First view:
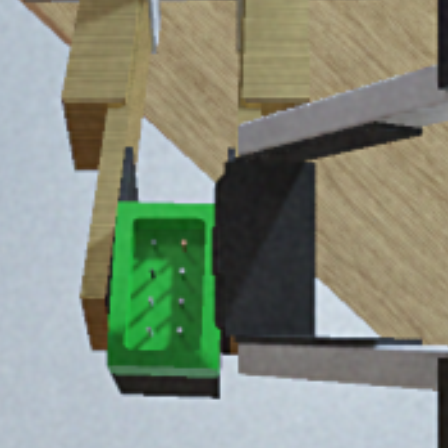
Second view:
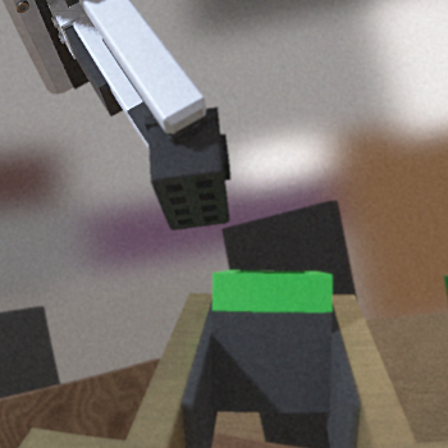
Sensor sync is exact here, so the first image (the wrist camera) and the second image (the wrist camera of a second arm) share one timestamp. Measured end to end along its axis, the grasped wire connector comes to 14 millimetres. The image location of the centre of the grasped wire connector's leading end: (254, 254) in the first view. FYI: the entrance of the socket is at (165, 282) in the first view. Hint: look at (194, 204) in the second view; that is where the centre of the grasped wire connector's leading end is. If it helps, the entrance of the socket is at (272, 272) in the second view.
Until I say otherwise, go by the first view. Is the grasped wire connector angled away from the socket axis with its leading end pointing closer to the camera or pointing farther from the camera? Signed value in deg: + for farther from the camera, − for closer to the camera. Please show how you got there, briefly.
Leading end at (254, 254)
10 mm back along its center line: (265, 250)
If it were straight, that would be at (255, 233)
The difference has a component of 16.9 px closer to the camera
At about 5.55 px/mm, that's 16.9 / 5.55 = 3.0 mm
Its rear end leans asin(3.0 / 10) = 17° that way, so its leading end points farther from the camera
Answer: 17
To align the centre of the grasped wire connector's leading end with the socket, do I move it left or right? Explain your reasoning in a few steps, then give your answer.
Leading end at (254, 254), socket at (165, 282)
Gap along the axis ≈ 13.9 mm
Pushed straight in, it lands at (253, 281)
Its miss has a component of 87.0 px right
Scale that way ≈ 5.17 px/mm
Offset = 87.0 / 5.17 = 16.8 mm
Answer: Left
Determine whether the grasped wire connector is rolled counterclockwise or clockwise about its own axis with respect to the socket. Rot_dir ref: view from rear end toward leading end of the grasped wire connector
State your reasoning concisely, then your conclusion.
Across its leading end, its midline runs from (254, 330) to (254, 179)
Matched to the socket, that would run from (250, 330) to (258, 179)
So it's rolled about 3° counterclockwise
Answer: Counterclockwise
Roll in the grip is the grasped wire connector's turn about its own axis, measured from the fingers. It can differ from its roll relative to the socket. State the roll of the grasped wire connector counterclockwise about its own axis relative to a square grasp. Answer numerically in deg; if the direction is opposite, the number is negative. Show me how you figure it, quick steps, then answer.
Across its leading end, its midline runs from (254, 330) to (254, 179)
Square in the fingers, that would run from (254, 330) to (254, 179)
So it's rolled about 0°
Answer: 0
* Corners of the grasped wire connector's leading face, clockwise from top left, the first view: (214, 178), (294, 179), (294, 330), (214, 330)
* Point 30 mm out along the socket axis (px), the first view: (152, 221)
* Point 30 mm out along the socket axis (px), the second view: (274, 133)
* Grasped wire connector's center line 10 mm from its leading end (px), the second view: (190, 163)
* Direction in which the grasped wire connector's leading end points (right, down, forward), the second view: [0.18, 0.89, -0.42]
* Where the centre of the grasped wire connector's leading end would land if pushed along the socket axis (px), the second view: (192, 270)
